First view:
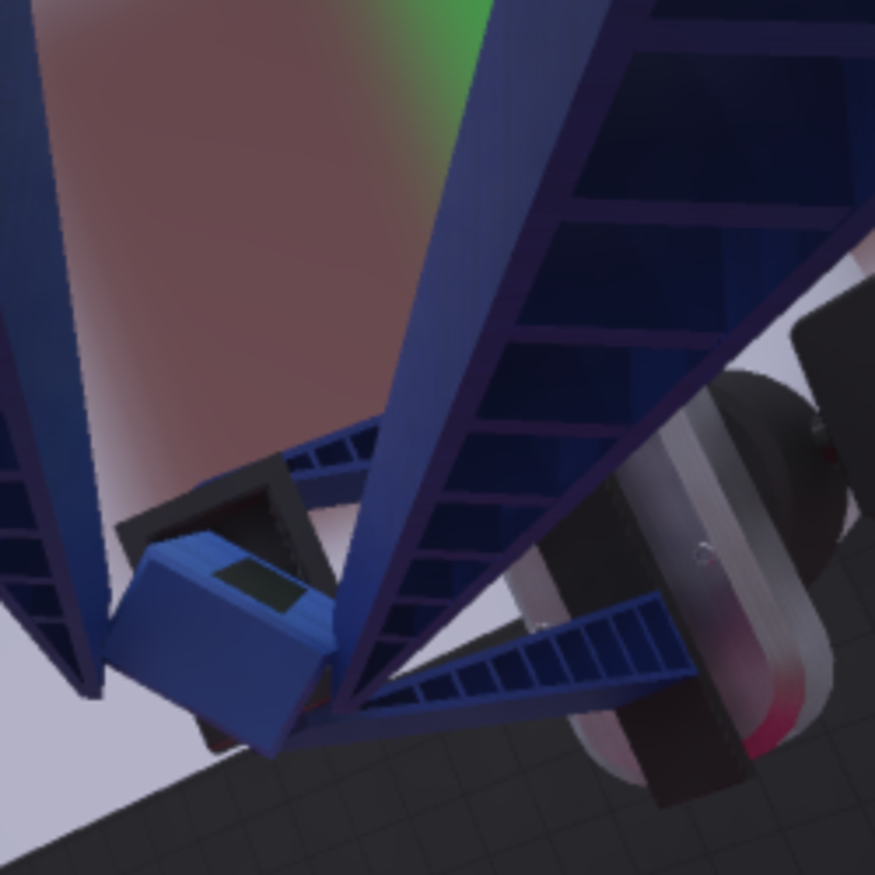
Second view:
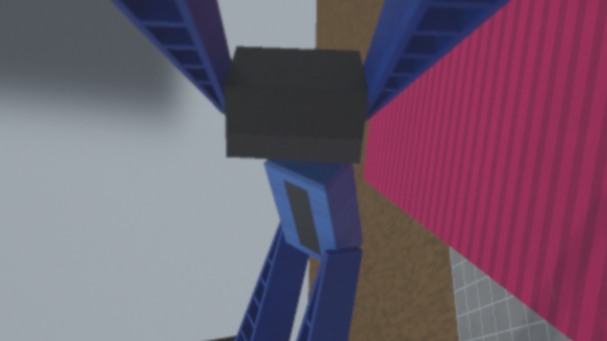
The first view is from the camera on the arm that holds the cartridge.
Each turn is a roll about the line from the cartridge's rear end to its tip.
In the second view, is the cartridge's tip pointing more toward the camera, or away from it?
toward
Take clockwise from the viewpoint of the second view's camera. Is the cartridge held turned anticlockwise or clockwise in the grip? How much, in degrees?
anticlockwise, 25.2 degrees
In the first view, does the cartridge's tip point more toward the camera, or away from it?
away
